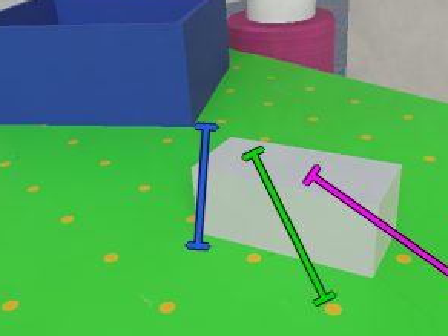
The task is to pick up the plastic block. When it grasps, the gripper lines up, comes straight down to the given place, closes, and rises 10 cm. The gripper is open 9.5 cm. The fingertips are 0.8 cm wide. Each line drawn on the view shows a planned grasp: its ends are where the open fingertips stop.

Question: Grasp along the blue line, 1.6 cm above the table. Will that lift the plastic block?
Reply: No.
